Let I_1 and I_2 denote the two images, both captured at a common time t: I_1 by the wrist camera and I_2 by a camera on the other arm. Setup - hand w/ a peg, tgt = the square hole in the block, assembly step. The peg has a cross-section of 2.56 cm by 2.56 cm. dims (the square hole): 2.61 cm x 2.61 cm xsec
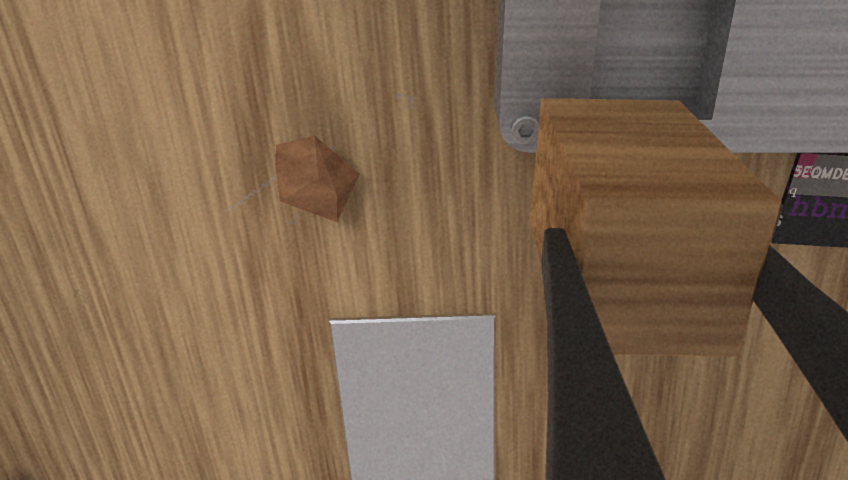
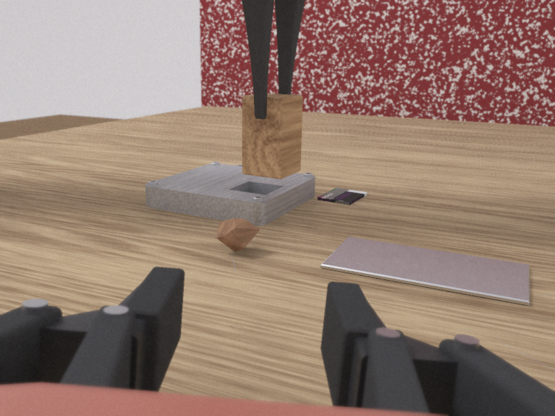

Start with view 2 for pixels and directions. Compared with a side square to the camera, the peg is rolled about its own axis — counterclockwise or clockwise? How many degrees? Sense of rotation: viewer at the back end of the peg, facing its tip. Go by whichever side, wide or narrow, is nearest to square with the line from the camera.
clockwise, 28°
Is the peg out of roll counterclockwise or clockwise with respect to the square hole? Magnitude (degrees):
clockwise, 1°
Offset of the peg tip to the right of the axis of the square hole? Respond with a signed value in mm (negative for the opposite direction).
9
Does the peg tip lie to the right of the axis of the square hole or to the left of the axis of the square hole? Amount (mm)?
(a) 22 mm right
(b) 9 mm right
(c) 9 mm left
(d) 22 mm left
b
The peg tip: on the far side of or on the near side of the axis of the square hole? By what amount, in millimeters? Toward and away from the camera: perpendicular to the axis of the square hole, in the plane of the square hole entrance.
near side, 19 mm
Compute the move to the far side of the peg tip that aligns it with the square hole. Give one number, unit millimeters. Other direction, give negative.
19
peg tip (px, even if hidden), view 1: [600, 162]
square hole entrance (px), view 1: [659, 57]
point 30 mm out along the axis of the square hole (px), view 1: [711, 103]
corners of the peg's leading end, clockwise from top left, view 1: [544, 100], [673, 102], [651, 218], [532, 216]
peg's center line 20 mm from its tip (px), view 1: [624, 206]
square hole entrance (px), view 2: [256, 187]
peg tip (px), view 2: [271, 172]
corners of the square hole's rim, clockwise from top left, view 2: [228, 189], [248, 181], [284, 186], [265, 194]
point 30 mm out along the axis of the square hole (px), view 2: [257, 140]
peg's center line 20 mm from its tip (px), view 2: [272, 139]
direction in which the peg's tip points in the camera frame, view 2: [-0.02, 0.96, 0.27]
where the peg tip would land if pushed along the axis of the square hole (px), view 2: [271, 195]
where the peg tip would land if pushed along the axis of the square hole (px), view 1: [586, 137]
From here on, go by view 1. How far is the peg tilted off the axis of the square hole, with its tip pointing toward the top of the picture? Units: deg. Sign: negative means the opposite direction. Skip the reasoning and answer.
0
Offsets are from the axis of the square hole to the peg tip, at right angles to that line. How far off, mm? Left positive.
13 mm
